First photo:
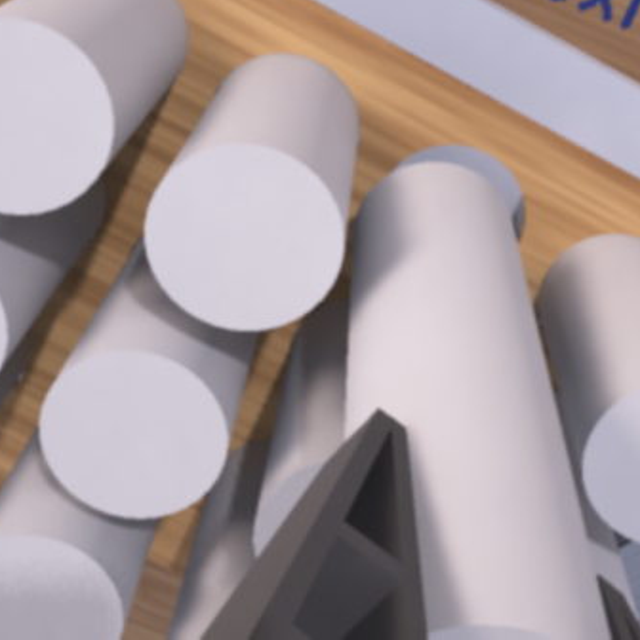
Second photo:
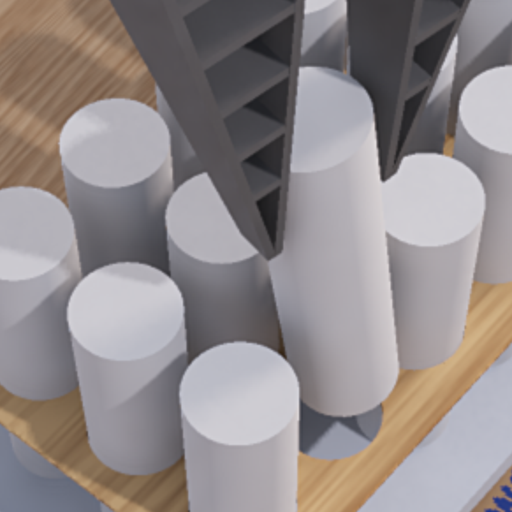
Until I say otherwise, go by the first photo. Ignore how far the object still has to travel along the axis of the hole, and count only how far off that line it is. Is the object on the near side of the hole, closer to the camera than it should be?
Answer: Yes

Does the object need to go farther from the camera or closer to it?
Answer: Farther from the camera, by 3 mm.

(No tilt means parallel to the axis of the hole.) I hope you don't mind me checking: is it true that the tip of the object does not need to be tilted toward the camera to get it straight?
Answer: Yes

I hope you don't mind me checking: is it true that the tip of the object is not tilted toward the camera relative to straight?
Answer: No

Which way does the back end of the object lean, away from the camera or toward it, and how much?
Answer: Away from the camera, 6 degrees.

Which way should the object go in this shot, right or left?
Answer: It should go right.
